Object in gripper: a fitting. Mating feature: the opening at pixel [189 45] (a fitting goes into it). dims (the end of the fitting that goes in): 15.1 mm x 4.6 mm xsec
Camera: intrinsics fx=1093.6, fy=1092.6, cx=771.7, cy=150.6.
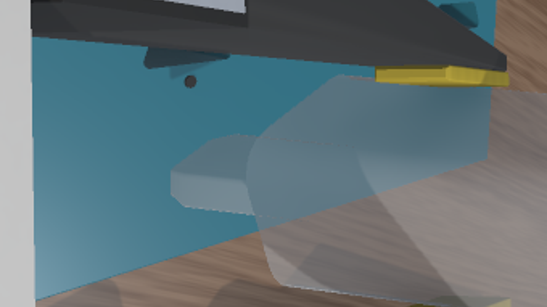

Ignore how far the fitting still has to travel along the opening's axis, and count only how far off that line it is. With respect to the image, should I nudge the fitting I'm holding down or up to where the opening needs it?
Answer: up

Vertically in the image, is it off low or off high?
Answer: Low

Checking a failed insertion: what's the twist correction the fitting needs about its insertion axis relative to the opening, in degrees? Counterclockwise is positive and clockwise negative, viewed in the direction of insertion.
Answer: -17°

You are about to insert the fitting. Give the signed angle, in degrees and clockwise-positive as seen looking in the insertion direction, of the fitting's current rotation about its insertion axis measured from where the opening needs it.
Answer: -17°

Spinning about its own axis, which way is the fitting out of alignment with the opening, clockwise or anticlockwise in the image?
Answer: It's out anticlockwise.

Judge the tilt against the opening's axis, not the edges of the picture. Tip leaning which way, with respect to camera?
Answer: Toward the camera.

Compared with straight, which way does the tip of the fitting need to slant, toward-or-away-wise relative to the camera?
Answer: Away from the camera

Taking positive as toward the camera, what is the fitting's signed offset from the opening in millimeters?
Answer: +9.5 mm

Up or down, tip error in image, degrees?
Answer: Down 7°

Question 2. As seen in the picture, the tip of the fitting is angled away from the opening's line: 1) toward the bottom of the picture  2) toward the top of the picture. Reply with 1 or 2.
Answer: 1
